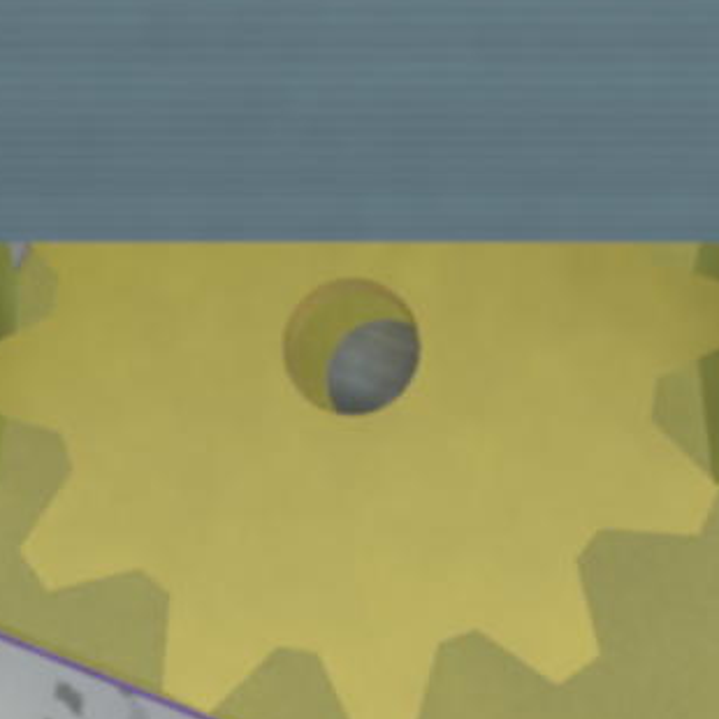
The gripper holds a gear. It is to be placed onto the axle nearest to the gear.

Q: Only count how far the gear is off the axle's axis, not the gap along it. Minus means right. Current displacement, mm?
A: 1.8 mm

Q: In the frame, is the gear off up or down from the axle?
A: up
